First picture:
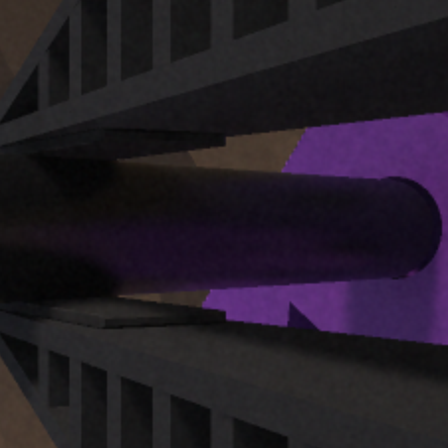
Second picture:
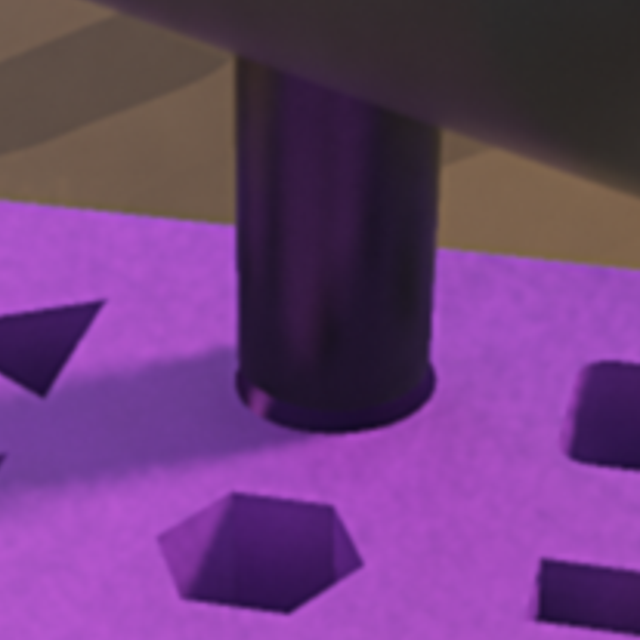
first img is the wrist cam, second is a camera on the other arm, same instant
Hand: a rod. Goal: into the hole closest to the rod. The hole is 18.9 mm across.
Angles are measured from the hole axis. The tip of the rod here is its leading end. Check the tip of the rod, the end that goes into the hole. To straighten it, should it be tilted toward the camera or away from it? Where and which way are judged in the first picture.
Toward the camera
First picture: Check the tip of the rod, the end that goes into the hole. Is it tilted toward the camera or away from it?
Away from it
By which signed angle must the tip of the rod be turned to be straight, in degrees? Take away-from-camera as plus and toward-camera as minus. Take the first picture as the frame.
-3°
